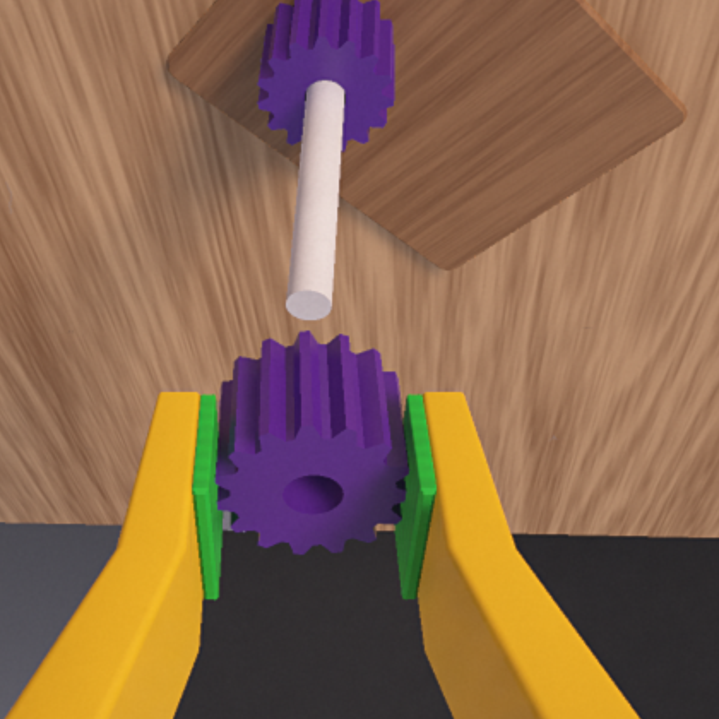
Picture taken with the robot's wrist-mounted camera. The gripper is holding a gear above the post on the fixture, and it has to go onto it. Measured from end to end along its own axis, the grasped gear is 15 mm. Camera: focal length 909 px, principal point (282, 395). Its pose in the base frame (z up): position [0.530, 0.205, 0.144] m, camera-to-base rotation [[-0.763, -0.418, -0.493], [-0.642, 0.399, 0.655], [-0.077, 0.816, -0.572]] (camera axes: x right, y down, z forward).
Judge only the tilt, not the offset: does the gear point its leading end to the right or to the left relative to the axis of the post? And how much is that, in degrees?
4° left

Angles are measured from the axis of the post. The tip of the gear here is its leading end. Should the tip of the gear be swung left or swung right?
It should be swung right.

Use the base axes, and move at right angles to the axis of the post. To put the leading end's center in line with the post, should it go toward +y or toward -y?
+y

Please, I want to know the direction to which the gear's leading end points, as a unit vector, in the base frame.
[-0.06, 0.19, -0.98]

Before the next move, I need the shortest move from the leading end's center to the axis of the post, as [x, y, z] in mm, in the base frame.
[0.1, 1.7, 0.0]

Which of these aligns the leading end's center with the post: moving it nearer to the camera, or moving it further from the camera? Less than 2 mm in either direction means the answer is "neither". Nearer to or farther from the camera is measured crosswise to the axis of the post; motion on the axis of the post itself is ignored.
neither

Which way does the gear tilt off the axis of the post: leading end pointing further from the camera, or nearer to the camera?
further
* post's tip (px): (308, 305)
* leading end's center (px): (310, 400)
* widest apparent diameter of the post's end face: 46 px
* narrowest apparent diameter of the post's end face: 30 px
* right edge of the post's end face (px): (331, 307)
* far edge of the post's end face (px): (307, 320)
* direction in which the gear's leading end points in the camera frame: [0.00, -0.70, 0.72]
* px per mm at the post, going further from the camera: 4.8
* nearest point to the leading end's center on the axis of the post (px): (300, 405)
